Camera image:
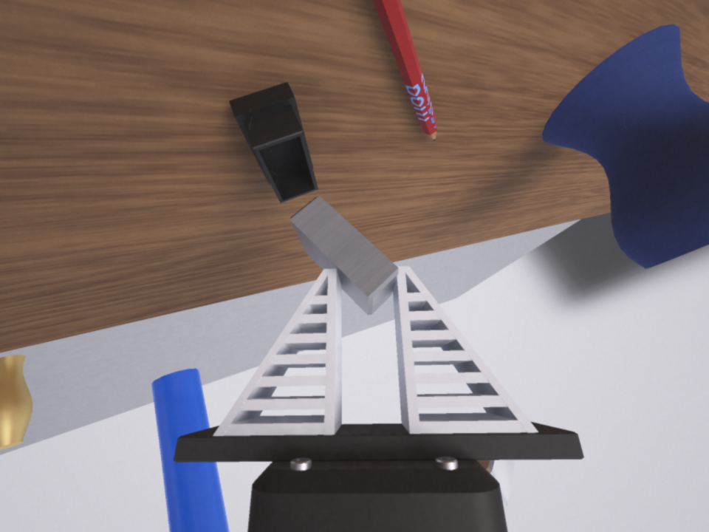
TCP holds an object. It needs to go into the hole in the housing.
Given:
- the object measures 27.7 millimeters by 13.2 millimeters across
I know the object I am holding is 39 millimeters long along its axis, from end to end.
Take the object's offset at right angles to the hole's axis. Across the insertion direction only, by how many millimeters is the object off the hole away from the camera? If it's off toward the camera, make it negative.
+8 mm

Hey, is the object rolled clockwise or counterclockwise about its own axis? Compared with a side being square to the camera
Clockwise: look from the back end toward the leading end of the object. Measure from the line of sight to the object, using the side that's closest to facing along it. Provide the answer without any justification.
clockwise

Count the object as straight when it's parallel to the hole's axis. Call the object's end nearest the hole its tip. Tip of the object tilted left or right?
Left

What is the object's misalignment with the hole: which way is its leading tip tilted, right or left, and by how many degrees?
Left, 22 degrees

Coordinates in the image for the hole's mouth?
(290, 172)

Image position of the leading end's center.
(310, 225)

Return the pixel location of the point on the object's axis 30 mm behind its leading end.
(364, 278)

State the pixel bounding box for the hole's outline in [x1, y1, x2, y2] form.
[258, 136, 314, 200]

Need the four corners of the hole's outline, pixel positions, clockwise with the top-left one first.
(258, 150), (299, 136), (314, 188), (282, 200)

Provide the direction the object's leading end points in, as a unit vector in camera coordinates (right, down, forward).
[-0.69, -0.67, 0.28]

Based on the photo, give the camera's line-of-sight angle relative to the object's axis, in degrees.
62°

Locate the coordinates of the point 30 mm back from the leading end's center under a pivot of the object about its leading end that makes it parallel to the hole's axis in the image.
(337, 294)

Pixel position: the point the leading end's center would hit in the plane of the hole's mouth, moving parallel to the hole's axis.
(294, 186)

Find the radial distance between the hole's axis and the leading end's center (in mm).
9 mm
